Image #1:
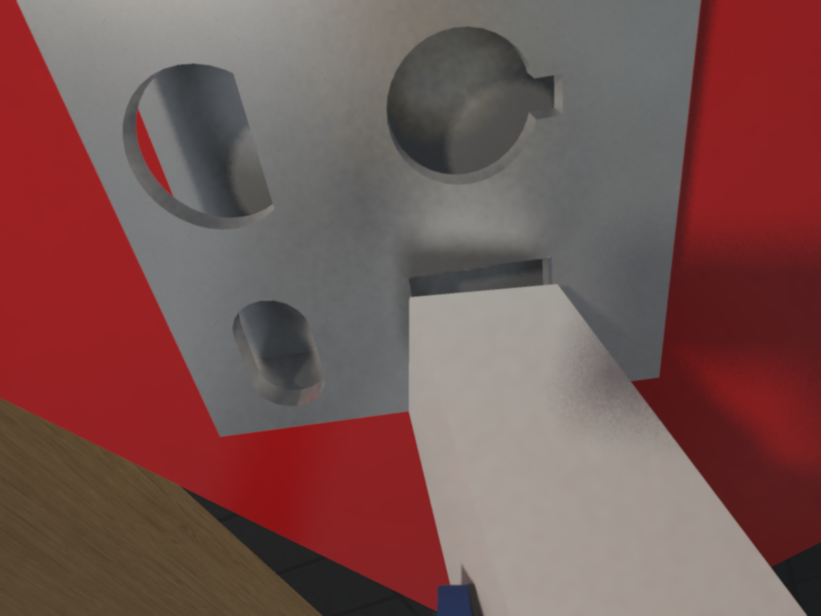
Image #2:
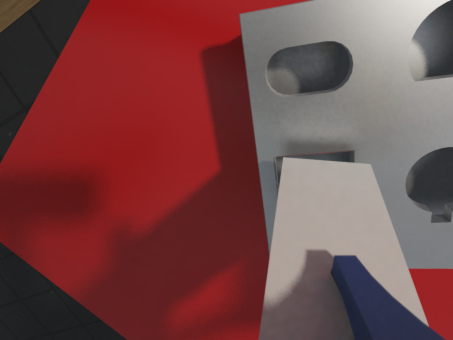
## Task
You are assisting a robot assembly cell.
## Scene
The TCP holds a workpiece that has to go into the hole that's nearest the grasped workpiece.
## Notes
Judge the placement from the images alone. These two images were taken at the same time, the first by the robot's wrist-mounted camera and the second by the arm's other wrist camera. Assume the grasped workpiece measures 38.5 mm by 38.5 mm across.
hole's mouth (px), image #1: [483, 327]
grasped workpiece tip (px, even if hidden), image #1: [477, 347]
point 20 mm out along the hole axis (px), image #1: [494, 370]
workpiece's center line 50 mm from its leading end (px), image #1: [546, 502]
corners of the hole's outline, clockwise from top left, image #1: [408, 280], [548, 259], [551, 369], [427, 386]
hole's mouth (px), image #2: [314, 188]
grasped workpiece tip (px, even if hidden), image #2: [320, 193]
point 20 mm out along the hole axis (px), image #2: [317, 207]
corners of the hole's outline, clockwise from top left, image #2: [274, 157], [352, 151], [353, 218], [281, 221]
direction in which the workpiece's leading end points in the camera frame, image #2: [0.22, -0.50, 0.83]
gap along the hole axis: 12.0 mm
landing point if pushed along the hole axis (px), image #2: [318, 183]
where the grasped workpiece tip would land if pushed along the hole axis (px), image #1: [472, 323]
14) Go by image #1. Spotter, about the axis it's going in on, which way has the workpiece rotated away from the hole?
Clockwise
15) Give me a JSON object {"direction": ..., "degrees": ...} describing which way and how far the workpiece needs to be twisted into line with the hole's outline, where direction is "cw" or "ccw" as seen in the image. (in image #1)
{"direction": "ccw", "degrees": 9}
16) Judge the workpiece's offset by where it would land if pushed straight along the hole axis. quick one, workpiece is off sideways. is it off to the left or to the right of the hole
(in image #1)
to the left
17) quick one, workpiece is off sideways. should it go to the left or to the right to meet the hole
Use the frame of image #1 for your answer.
to the right
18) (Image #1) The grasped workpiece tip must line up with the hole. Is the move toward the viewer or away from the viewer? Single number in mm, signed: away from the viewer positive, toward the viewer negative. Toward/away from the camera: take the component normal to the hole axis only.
2.3
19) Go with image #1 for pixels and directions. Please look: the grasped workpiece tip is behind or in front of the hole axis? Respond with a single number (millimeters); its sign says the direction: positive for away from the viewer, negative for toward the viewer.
-2.3
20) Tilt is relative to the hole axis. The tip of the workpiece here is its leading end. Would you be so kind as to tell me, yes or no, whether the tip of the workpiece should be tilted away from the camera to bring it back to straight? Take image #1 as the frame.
Yes
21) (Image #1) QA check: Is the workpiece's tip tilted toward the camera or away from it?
The tip is tilted 4° toward the camera.
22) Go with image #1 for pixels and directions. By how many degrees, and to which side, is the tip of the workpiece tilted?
7° to the left
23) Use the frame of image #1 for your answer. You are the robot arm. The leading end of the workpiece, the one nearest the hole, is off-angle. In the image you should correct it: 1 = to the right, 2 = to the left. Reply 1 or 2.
1
